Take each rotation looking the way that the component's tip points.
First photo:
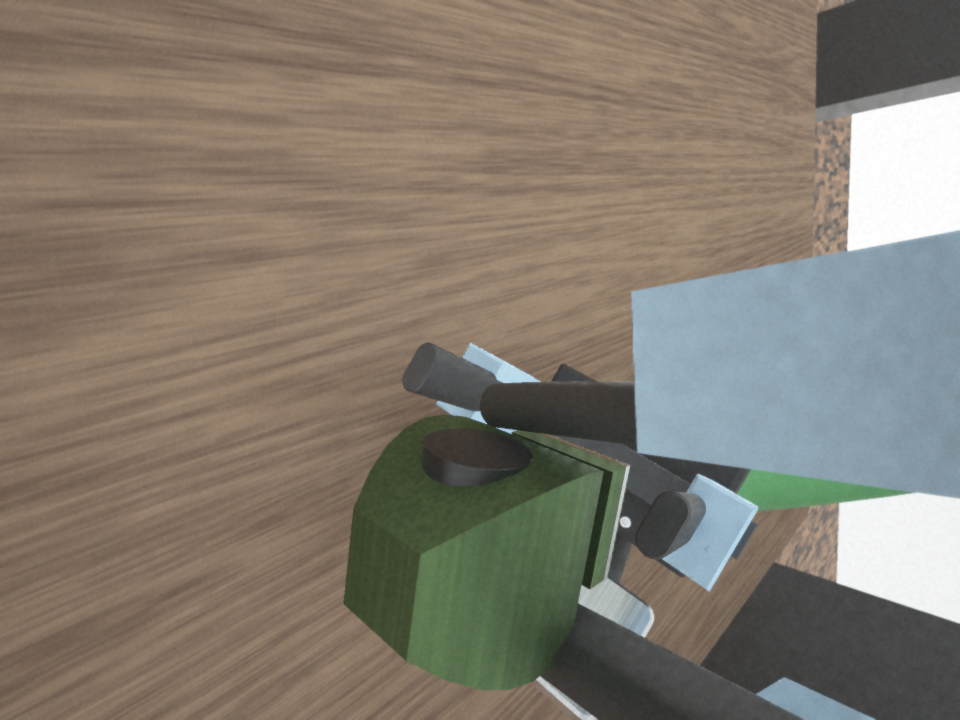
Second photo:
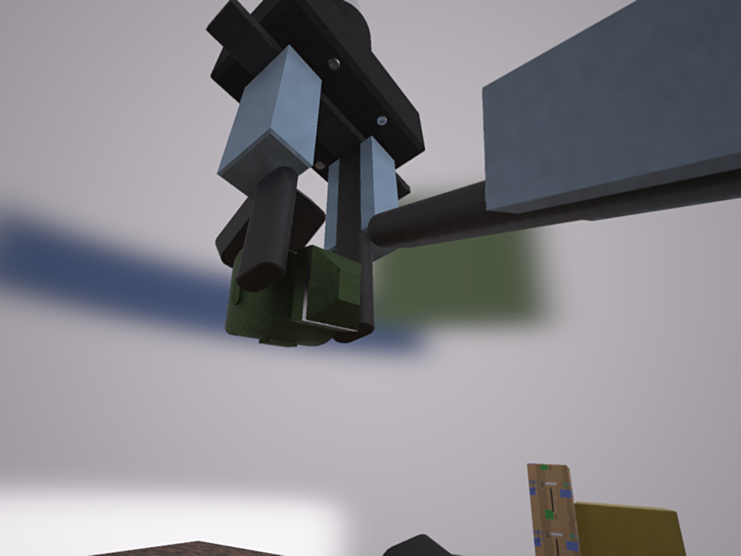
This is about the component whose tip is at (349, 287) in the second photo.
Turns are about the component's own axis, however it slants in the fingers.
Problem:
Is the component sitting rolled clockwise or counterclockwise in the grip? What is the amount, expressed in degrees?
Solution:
15 deg clockwise
